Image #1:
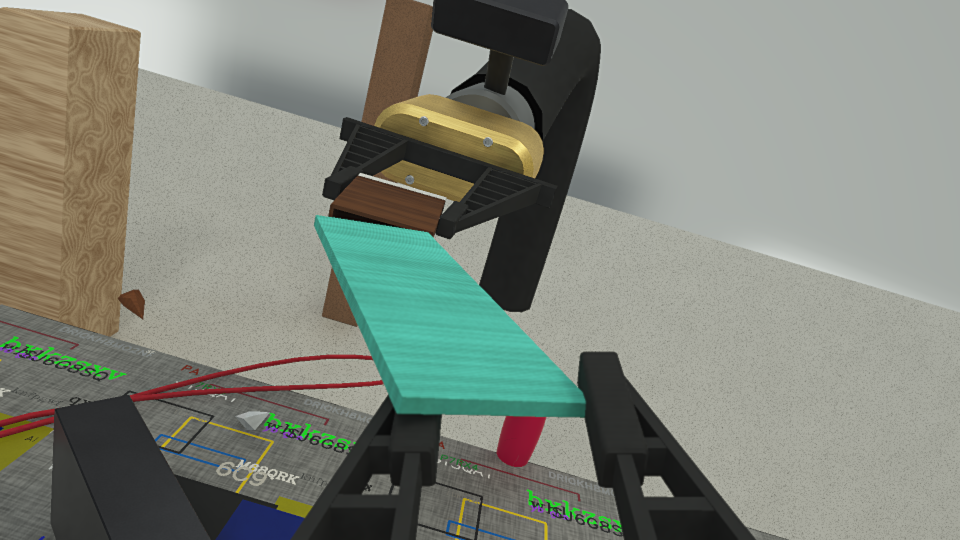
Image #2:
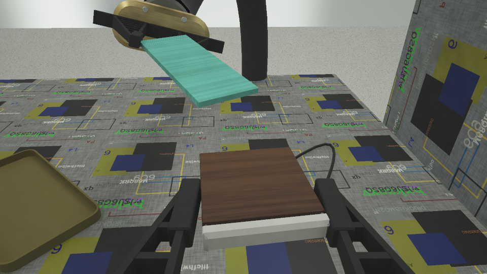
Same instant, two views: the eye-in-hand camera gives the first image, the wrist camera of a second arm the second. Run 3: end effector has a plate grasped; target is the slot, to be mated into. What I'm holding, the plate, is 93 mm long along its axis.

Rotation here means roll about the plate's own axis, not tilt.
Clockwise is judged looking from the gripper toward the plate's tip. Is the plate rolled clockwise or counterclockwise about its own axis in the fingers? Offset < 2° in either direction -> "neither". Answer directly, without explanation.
Clockwise
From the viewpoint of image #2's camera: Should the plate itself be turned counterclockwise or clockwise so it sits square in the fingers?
Clockwise
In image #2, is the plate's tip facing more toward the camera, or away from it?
Toward
